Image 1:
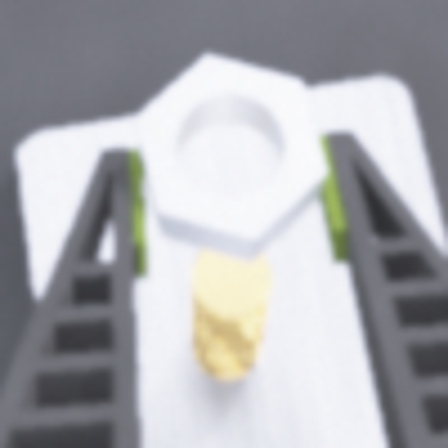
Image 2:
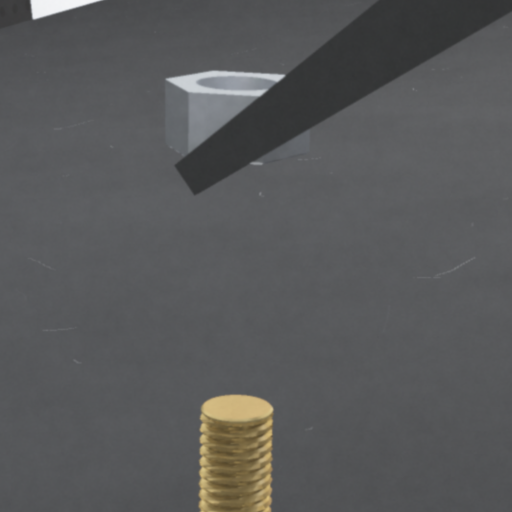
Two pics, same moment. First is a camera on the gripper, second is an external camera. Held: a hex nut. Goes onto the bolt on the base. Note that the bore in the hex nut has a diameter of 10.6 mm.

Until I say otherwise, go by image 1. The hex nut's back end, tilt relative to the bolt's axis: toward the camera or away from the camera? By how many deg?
0°
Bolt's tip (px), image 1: (231, 275)
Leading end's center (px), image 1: (228, 174)
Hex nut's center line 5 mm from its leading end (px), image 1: (229, 157)
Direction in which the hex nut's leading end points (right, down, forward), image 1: [-0.02, 0.48, 0.88]
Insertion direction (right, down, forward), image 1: [-0.02, 0.48, 0.88]
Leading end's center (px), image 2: (236, 149)
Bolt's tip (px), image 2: (237, 406)
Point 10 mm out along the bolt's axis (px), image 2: (238, 336)
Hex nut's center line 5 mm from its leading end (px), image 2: (237, 110)
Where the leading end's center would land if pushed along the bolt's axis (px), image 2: (232, 408)
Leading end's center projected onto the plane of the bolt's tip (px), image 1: (223, 273)
